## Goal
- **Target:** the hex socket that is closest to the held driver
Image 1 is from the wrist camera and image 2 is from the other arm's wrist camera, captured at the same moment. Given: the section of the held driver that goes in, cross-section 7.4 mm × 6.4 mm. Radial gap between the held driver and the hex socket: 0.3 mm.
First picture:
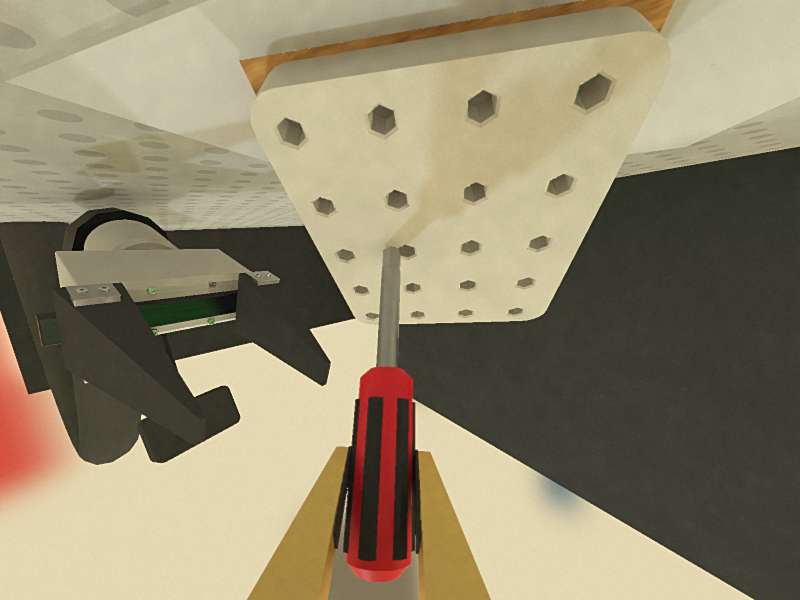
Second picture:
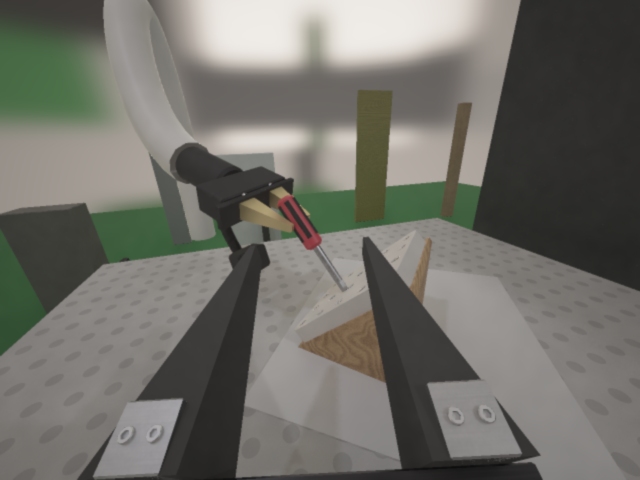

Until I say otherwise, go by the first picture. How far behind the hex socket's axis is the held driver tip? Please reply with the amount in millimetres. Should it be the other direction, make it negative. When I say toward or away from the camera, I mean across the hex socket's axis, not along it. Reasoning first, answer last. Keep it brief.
The first picture: tip at [392, 250], hex socket at [406, 252]
The second picture: tip at [345, 289], hex socket at [350, 286]
Let g be the gap along the axis, d the offset away from the first picture's camera, and s the offset to the right in the first picture
s ≈ -5.8 mm
In the first picture it looks -0.5 mm out along the axis: 0.76 g + 0.65 d + 0.02 s = -0.5
In the second picture it looks 0.7 mm out along the axis: 0.98 g - 0.13 d + 0.12 s = 0.7
Solving: g = 1.2 mm, d = -2.0 mm
=> -2.0
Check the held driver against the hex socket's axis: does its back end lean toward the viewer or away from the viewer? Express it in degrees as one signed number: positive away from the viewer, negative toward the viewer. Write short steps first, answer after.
If it were straight, the held driver would be seen about 49° from end-on
It's seen about 56° from end-on
Its back end leans 56 - 49 = 7° away from the viewer, so its tip points toward the viewer
=> 7
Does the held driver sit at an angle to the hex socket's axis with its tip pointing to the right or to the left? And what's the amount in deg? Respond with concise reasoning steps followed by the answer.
Tip at [392, 250]
50 mm back along its center line: [386, 375]
If it were straight, that would be at [383, 370]
The difference has a component of 2.9 px to the right
At about 3.05 px/mm, that's 2.9 / 3.05 = 1.0 mm
Its back end leans asin(1.0 / 50) = 1° that way, so its tip points to the left
=> left, 1 degree
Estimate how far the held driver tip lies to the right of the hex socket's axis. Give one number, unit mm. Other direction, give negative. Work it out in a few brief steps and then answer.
Tip at [392, 250], hex socket at [406, 252]
Gap along the axis ≈ 1.2 mm
Pushed straight in, it lands at [392, 248]
Its miss has a component of 14.2 px to the left
Scale that way ≈ 2.44 px/mm
Offset = 14.2 / 2.44 = 5.8 mm
=> -5.8
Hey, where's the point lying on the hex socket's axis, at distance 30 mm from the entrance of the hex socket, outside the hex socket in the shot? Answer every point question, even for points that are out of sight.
[403, 316]
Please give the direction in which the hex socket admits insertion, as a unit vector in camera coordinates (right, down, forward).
[0.05, -0.85, 0.52]
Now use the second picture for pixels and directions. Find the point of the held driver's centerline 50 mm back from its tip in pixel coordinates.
[315, 245]
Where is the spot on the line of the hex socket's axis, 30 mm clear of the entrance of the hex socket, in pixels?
[330, 261]
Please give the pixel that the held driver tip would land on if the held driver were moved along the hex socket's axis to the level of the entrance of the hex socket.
[345, 290]
